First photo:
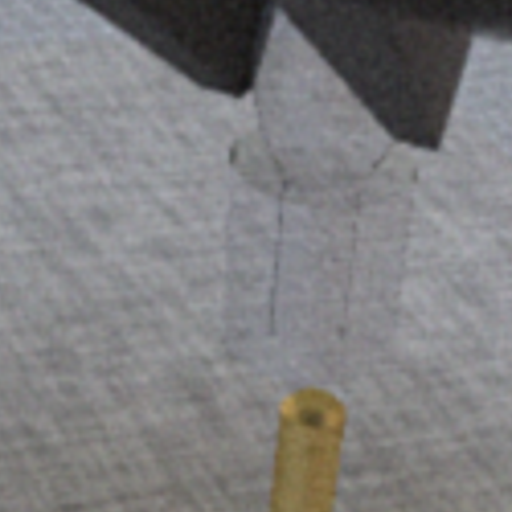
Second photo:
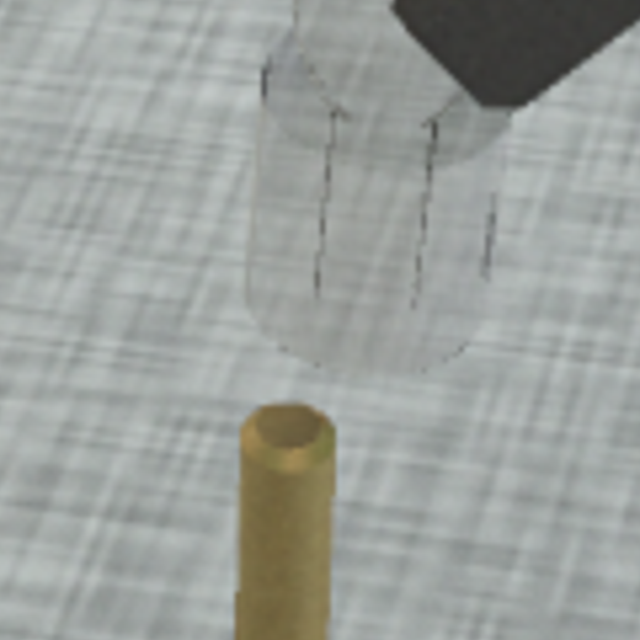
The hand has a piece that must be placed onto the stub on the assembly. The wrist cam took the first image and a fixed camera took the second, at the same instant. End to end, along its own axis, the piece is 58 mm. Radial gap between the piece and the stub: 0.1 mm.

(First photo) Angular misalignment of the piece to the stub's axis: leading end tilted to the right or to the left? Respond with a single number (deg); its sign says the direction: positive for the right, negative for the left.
1

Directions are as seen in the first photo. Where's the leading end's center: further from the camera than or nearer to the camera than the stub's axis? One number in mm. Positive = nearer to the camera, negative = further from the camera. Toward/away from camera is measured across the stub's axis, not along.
5.7

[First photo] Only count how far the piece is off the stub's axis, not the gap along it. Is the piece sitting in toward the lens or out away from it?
in
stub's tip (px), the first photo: (314, 399)
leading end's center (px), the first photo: (306, 337)
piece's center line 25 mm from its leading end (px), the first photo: (329, 109)
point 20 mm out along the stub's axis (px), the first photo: (335, 230)
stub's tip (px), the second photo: (288, 425)
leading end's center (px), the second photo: (365, 293)
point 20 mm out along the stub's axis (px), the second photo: (295, 226)
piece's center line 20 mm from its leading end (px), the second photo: (388, 82)
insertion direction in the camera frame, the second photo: [-0.05, 0.78, 0.63]
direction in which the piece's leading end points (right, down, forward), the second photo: [-0.09, 0.79, 0.60]
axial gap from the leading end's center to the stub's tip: 10.8 mm
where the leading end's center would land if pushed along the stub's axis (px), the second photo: (360, 398)
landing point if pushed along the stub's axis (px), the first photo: (295, 427)
